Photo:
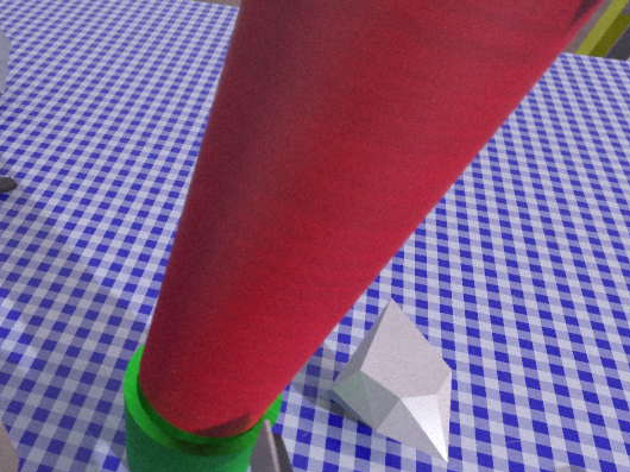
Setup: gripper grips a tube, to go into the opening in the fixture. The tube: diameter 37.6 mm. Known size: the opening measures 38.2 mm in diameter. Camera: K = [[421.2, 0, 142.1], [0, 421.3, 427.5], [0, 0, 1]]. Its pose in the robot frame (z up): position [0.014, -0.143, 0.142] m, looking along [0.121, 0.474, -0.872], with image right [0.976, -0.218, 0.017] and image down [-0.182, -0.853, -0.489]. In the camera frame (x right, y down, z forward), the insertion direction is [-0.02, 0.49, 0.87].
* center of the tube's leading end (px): (204,378)
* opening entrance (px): (202,385)
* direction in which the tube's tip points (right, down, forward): [-0.18, 0.49, 0.85]
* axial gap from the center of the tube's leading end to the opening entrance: 3.4 mm
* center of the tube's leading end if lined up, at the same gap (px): (204,378)
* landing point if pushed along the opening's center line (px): (202,385)
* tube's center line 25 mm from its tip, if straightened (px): (220,314)
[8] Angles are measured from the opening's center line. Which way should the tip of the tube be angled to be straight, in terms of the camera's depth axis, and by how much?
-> Away from the camera, 3°
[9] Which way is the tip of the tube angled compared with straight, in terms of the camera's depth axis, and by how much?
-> Toward the camera, 3°
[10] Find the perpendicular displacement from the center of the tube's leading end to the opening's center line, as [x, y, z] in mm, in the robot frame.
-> [0.0, 0.1, 0.0]
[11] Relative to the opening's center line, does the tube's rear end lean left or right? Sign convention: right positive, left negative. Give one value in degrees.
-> 9
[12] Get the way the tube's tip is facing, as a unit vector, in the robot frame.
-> [-0.16, 0.03, -0.99]
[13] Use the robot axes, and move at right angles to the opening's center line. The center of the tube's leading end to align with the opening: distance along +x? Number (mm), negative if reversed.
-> 0.0
